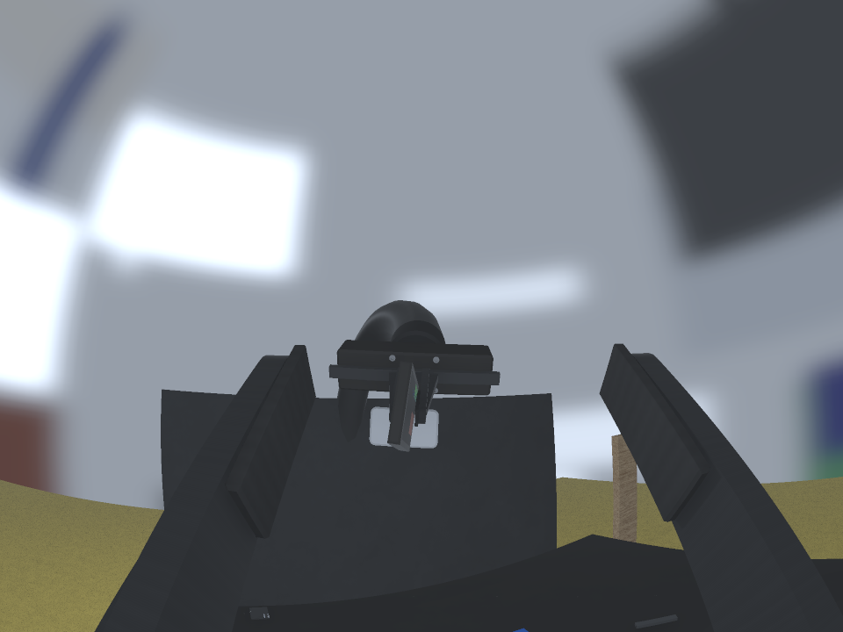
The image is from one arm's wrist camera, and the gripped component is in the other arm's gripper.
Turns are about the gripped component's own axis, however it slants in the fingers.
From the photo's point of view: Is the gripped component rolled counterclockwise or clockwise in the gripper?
Clockwise
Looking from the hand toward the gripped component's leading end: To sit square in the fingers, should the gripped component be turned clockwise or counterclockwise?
Clockwise
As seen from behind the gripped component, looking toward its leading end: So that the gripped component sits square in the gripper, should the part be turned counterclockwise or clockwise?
Clockwise
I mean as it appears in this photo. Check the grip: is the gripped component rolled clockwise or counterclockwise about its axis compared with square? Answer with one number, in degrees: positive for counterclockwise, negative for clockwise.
-5
